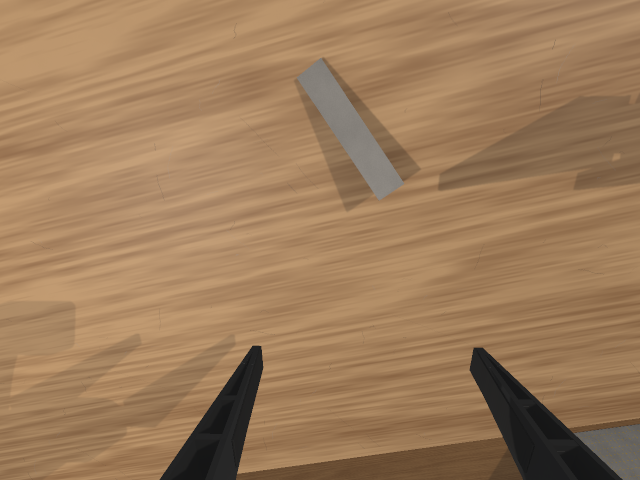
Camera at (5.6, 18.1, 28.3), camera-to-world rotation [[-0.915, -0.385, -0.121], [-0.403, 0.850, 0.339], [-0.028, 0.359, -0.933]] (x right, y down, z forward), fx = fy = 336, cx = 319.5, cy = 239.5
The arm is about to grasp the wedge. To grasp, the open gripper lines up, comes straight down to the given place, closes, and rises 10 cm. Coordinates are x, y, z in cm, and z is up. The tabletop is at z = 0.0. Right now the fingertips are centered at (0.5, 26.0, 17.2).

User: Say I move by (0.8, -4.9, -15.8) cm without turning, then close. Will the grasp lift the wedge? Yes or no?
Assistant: Yes

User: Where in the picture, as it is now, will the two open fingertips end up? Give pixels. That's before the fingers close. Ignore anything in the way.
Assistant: (311, 172) and (418, 171)

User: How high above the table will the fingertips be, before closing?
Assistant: 1.4 cm

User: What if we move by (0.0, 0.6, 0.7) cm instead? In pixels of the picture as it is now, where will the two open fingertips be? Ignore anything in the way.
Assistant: (253, 380) and (468, 383)

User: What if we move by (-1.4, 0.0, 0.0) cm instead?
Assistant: (294, 368) and (501, 370)
